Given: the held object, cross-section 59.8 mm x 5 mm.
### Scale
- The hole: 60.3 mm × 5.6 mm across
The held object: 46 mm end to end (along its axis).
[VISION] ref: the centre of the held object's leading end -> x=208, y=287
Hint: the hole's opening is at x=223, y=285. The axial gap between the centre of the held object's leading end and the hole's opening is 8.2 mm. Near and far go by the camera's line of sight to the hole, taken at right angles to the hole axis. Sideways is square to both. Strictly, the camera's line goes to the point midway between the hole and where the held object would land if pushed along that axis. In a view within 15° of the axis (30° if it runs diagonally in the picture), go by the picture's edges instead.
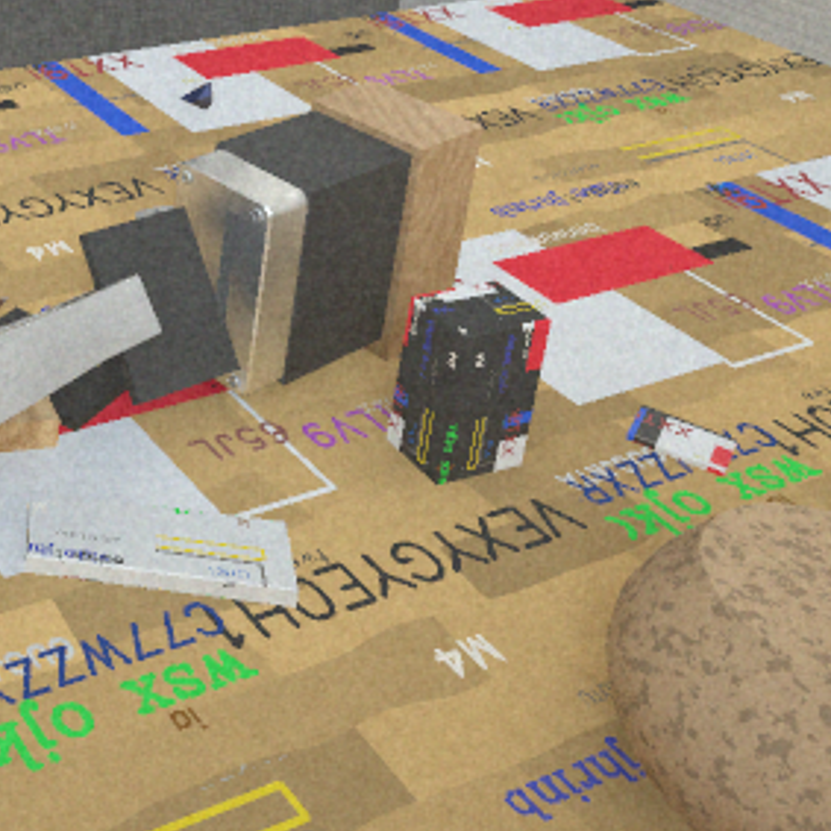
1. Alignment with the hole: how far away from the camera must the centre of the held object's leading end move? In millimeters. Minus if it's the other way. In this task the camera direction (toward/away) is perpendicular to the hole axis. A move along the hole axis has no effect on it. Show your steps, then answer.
Leading end at x=208, y=287, hole at x=223, y=285
Gap along the axis ≈ 8.2 mm
Pushed straight in, it lands at x=224, y=280
Its miss has a component of 2.6 px nearer to the camera
Scale that way ≈ 1.86 px/mm
Offset = 2.6 / 1.86 = 1.4 mm
Answer: 1.4
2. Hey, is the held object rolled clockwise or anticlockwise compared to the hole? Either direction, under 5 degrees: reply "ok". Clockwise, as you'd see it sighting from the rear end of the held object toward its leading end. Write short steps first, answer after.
Across its leading end, its midline runs from x=181, y=207 to x=236, y=369
Matched to the hole, that would run from x=217, y=214 to x=199, y=357
So it's rolled about 38° anticlockwise
Answer: anticlockwise
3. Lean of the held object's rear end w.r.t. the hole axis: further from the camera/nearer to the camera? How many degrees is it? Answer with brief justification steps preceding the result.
If it were straight, the held object would be seen about 48° from end-on
It's seen about 52° from end-on
Its rear end leans 52 - 48 = 4° further from the camera, so its leading end points nearer to the camera
Answer: further, 4 degrees
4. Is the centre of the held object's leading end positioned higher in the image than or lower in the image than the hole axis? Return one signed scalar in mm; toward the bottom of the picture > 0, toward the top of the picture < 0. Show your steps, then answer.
Leading end at x=208, y=287, hole at x=223, y=285
Gap along the axis ≈ 8.2 mm
Pushed straight in, it lands at x=224, y=280
Its miss has a component of 4.2 px toward the top of the picture
Scale that way ≈ 2.86 px/mm
Offset = 4.2 / 2.86 = 1.5 mm
Answer: -1.5
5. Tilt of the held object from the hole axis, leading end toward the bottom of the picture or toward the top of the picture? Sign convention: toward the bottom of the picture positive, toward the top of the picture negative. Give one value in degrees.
4
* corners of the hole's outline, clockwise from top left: x=226, y=209, x=238, y=215, x=220, y=359, x=208, y=352
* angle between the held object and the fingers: 6 degrees
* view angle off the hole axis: 48 degrees
